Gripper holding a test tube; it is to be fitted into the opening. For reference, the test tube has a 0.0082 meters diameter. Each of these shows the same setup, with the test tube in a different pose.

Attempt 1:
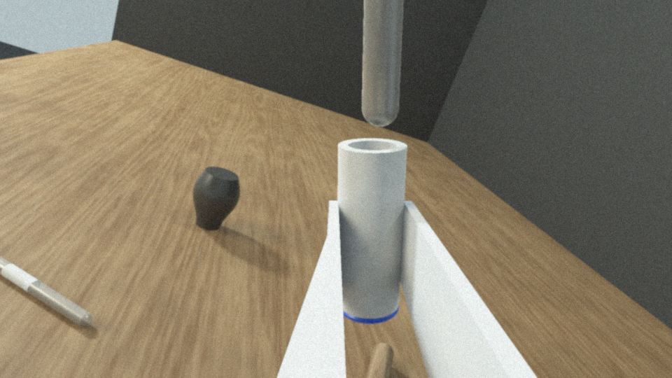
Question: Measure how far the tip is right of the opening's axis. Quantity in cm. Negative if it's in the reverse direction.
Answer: 0.2

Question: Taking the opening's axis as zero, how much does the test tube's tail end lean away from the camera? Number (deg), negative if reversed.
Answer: 0.0

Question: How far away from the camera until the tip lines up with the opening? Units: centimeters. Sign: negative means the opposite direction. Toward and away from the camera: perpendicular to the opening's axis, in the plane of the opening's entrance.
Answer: 0.0

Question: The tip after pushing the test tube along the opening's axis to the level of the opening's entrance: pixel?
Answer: [379, 145]

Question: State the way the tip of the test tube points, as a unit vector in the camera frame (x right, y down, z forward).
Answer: [0.00, 0.95, 0.31]

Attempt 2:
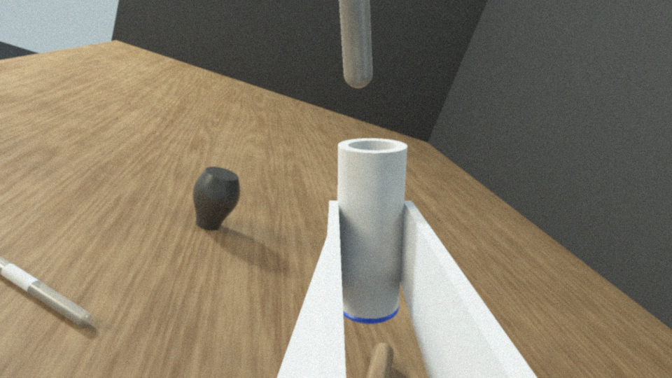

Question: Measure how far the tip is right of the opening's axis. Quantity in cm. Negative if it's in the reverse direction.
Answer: -0.4

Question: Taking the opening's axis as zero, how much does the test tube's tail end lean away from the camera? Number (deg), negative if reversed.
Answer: -3.9

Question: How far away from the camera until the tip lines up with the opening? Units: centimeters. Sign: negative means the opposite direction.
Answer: -3.2

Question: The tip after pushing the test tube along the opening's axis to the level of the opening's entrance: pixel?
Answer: [358, 123]

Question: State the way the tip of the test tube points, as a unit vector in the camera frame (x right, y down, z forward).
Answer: [0.07, 0.93, 0.37]

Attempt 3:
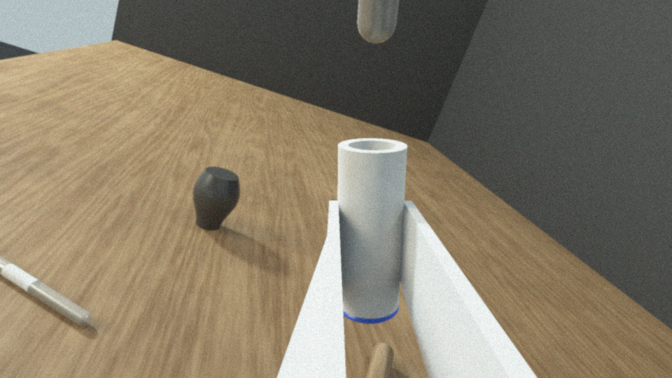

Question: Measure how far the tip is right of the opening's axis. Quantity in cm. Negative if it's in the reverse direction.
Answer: 0.0

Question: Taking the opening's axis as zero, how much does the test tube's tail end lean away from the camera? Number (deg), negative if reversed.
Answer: -16.3

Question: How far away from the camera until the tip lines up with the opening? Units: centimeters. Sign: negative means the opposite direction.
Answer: -0.1

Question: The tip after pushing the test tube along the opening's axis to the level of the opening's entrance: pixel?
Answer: [372, 144]

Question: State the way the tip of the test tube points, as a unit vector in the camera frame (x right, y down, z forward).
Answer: [-0.04, 0.82, 0.57]

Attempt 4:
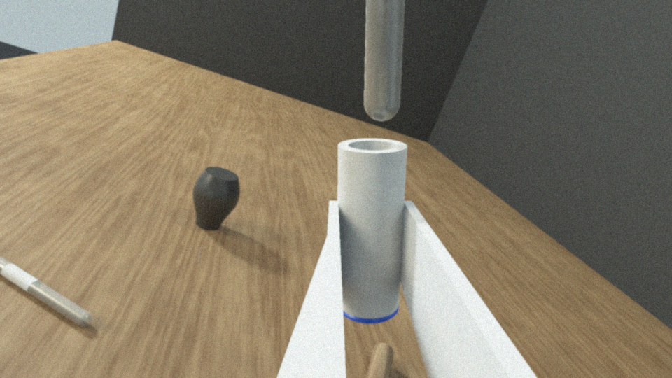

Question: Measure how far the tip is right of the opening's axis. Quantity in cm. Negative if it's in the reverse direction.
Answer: 0.2

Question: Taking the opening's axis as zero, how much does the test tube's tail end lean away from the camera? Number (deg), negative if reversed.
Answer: 0.0

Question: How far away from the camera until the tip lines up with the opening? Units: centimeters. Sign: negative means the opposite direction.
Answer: -0.3

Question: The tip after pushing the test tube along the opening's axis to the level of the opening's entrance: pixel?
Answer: [380, 142]

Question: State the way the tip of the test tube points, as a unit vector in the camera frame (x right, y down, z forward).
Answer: [0.00, 0.95, 0.31]

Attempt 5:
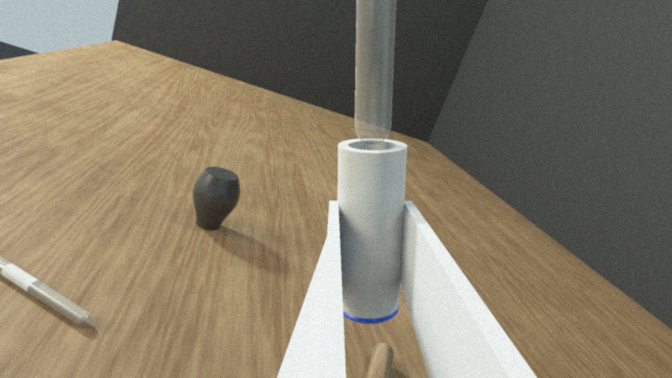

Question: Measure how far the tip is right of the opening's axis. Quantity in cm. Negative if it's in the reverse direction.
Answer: 0.0

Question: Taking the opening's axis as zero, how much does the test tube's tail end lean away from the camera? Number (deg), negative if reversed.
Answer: 0.0

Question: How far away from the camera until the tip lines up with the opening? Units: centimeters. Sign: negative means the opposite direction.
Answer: 0.0

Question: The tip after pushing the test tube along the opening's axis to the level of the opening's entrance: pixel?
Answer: [372, 145]

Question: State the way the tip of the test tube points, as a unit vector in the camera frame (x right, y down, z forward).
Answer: [0.00, 0.95, 0.31]

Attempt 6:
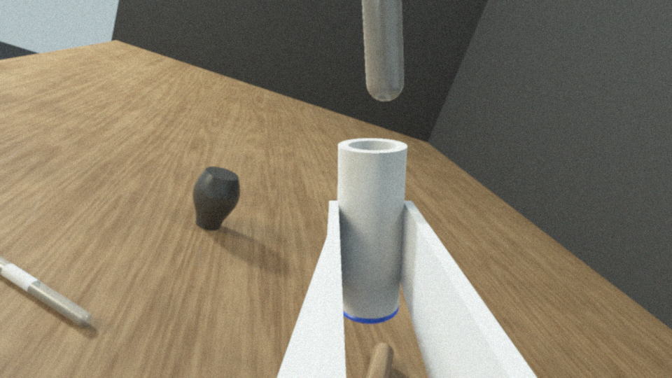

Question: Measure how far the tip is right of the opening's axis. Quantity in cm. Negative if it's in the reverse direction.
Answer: 0.3

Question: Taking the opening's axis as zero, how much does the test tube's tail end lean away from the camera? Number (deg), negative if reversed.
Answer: 2.6

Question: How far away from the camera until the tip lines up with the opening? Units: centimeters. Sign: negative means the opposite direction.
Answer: 0.1

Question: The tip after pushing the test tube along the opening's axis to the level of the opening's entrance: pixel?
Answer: [384, 145]

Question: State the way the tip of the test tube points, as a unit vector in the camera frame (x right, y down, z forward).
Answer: [0.07, 0.96, 0.26]

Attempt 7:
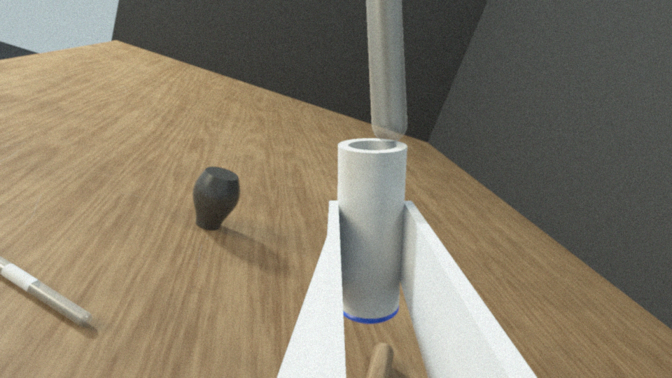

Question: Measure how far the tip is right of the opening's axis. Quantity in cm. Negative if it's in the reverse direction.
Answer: 0.4

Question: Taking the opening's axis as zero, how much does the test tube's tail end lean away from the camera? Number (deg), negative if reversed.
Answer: 19.5

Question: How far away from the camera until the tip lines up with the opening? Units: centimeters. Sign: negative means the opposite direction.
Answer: -0.2

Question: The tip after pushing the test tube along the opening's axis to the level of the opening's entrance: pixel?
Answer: [390, 143]

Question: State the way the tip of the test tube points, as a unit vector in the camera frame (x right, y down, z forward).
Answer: [0.04, 1.00, -0.03]

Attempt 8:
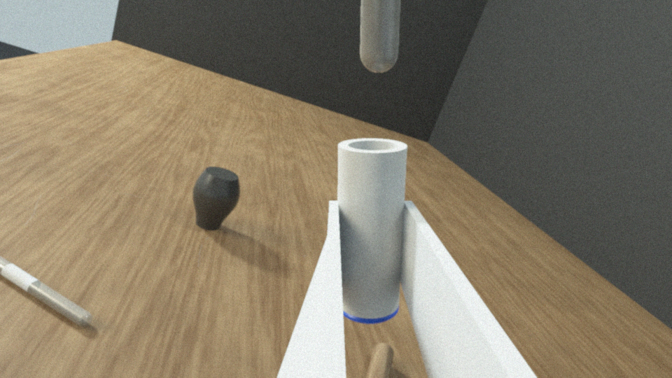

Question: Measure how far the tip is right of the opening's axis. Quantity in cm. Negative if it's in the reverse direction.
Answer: 0.1

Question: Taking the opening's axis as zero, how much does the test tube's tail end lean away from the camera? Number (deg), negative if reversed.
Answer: 0.0

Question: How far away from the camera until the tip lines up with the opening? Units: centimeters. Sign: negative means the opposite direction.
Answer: 0.0

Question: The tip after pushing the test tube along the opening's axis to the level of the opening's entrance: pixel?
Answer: [376, 145]

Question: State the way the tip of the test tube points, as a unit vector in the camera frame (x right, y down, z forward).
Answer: [0.00, 0.95, 0.31]
